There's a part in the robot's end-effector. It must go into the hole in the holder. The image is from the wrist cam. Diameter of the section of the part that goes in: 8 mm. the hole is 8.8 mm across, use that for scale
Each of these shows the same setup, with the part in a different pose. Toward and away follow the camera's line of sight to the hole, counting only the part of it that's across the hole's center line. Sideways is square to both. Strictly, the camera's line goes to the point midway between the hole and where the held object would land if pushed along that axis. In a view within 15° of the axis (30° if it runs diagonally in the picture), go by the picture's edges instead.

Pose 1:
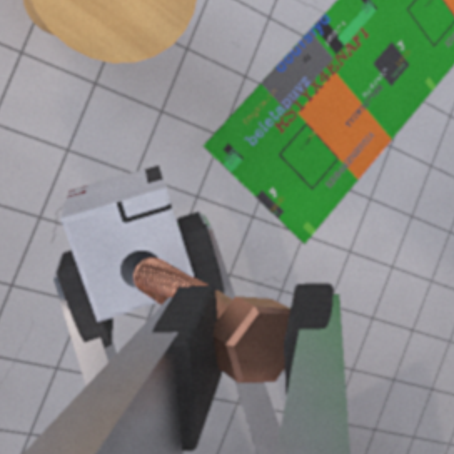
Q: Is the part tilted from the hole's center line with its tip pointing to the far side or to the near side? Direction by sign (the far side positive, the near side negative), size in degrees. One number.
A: 0
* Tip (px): (150, 275)

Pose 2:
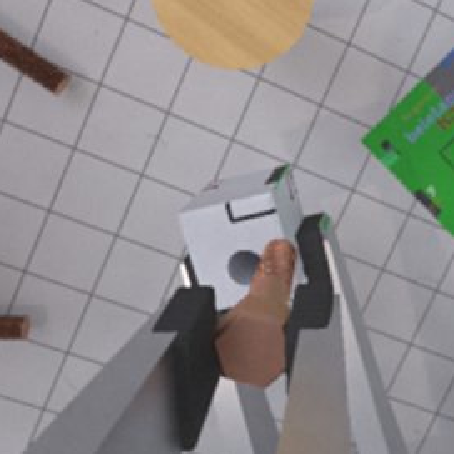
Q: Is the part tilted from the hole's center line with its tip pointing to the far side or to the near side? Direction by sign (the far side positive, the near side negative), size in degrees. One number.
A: +3
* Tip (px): (280, 254)

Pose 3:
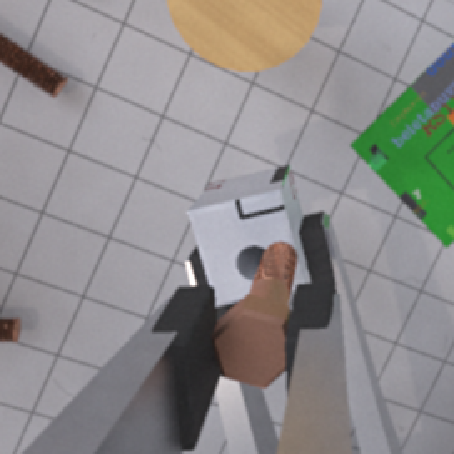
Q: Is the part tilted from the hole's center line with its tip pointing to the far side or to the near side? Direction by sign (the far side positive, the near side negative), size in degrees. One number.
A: +1
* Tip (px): (280, 257)

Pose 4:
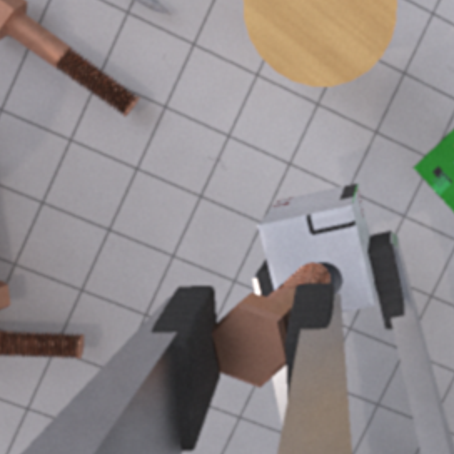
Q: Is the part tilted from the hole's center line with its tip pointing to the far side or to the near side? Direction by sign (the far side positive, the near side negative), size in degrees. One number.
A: +3
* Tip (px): (313, 278)

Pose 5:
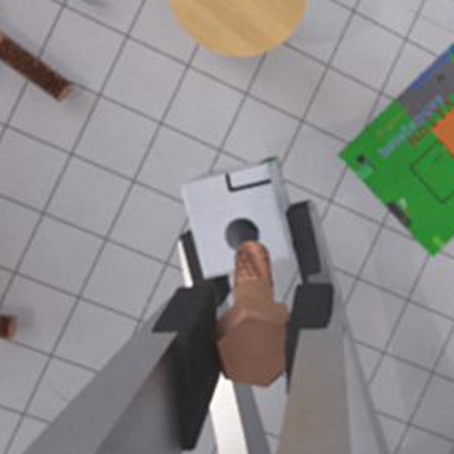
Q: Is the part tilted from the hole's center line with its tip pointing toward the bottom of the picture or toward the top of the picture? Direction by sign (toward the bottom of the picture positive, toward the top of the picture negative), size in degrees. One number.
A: -6
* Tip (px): (252, 257)

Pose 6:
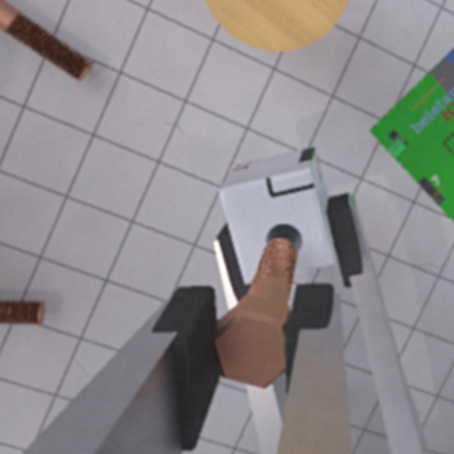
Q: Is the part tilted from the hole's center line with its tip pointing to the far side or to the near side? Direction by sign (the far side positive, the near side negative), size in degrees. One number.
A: 0
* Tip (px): (280, 254)
